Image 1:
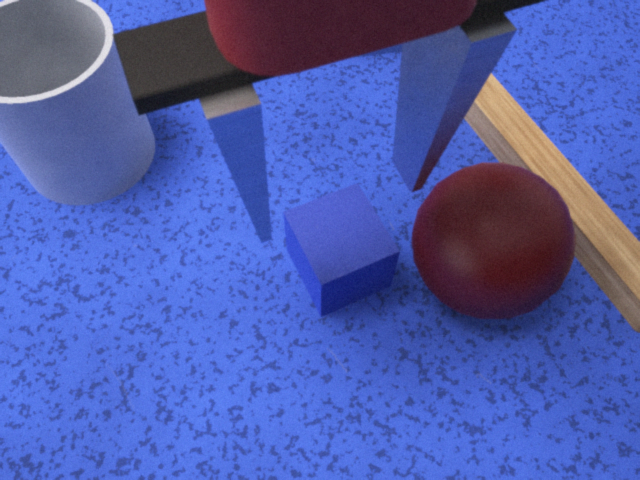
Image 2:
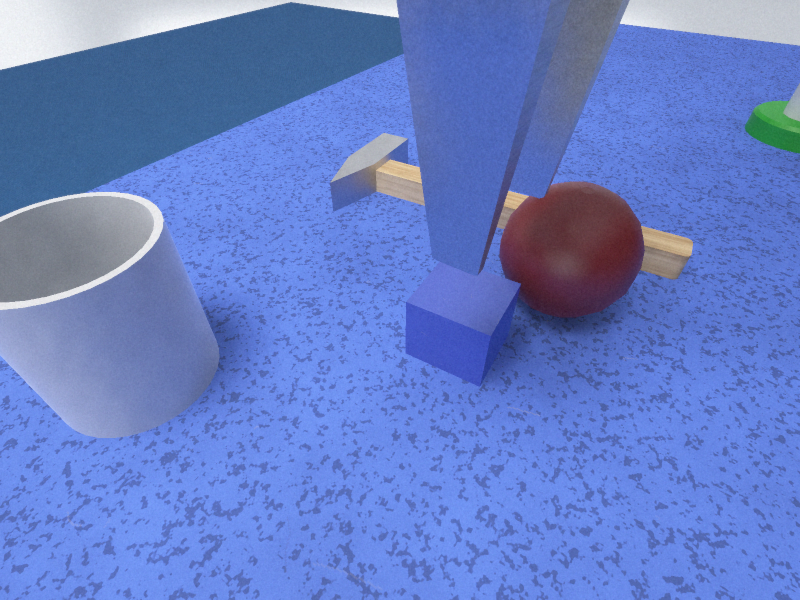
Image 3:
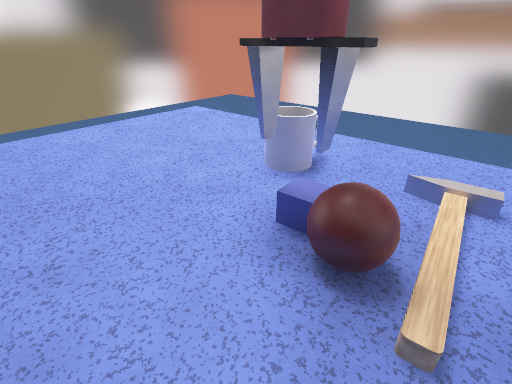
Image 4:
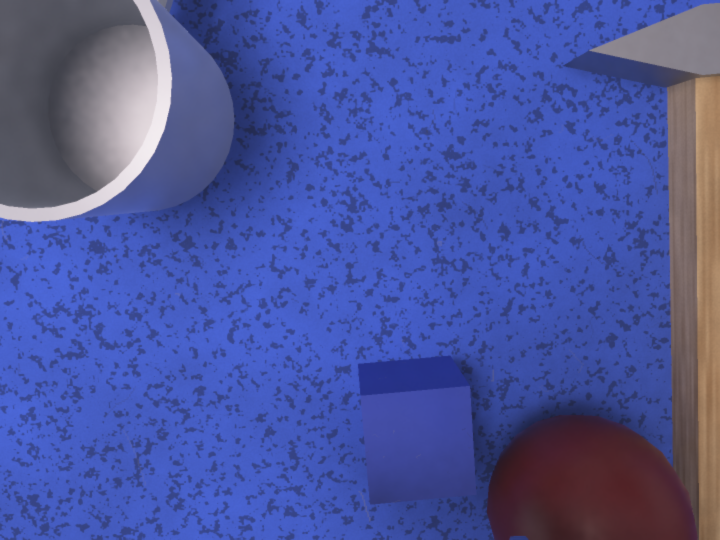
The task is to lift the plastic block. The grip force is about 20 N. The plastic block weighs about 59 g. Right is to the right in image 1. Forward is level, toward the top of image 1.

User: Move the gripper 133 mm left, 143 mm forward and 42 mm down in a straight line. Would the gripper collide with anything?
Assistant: Yes
